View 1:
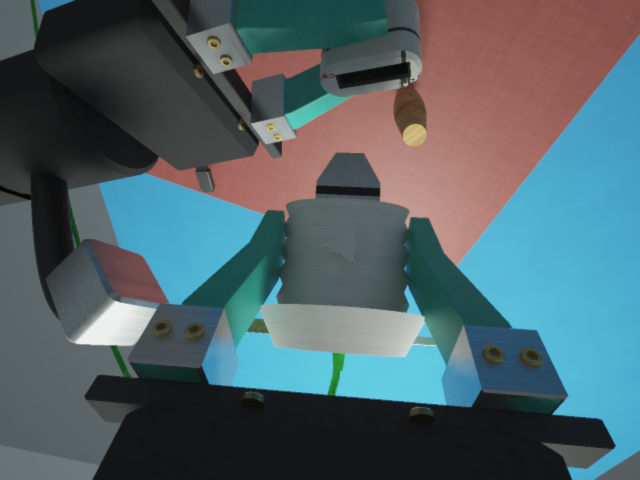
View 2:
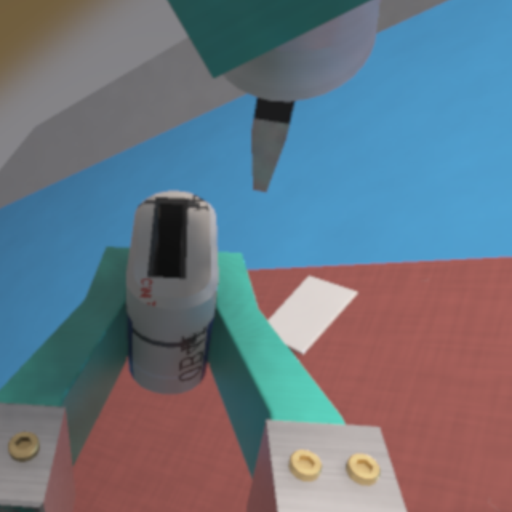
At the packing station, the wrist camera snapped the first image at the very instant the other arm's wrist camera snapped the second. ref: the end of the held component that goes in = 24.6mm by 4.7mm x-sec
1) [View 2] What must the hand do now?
Tilt the held component's tail end 2° farther from the camera, pivoting on its leading end. Roll it 13° counterclockwise, as seen from its tail end. Shift the held component 1.62 cm left and 1.02 cm farther from the camera. Then slide it straight in.
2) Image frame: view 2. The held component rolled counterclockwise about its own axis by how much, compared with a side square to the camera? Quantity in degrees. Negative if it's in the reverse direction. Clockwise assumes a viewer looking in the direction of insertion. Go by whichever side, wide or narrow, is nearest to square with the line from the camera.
-2
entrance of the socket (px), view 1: [372, 76]
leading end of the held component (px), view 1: [349, 154]
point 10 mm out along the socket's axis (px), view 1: [373, 98]
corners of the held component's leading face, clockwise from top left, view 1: [336, 152], [364, 153], [363, 156], [336, 155]
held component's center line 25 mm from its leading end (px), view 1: [346, 211]
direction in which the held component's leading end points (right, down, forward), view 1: [0.07, -0.96, 0.28]
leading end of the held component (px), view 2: [264, 172]
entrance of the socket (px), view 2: [169, 234]
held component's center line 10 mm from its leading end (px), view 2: [276, 116]
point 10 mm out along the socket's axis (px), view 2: [171, 193]
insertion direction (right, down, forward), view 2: [0.00, 0.73, 0.68]
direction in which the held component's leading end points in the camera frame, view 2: [-0.01, 0.70, 0.71]
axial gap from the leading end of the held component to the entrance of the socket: 2.25 cm
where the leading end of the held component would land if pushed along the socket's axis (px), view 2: [246, 274]
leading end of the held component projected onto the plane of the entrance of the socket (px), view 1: [350, 107]
